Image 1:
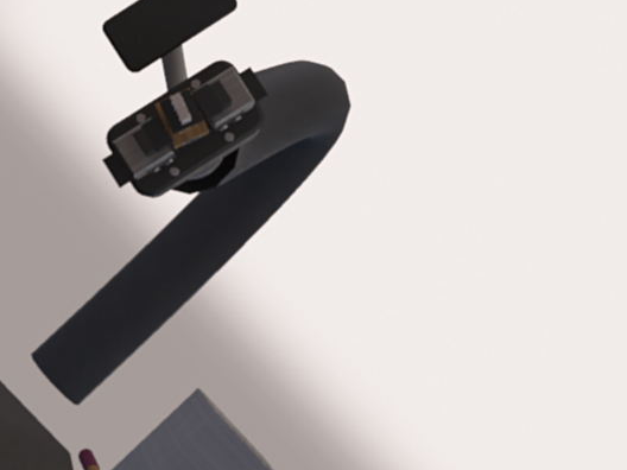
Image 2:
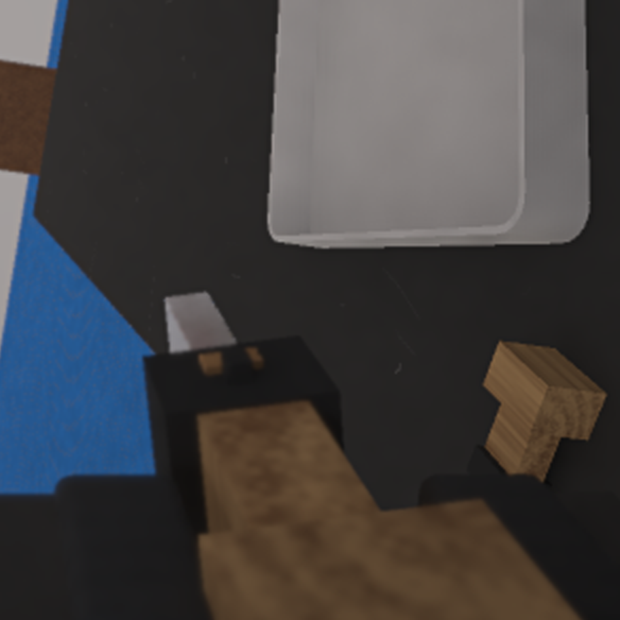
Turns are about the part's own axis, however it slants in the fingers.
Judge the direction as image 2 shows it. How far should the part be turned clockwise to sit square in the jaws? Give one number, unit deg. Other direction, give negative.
7.4
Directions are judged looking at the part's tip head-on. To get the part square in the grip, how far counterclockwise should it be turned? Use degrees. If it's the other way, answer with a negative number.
7.4
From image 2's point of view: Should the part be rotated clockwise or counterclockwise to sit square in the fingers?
clockwise
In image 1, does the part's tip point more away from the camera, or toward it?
toward
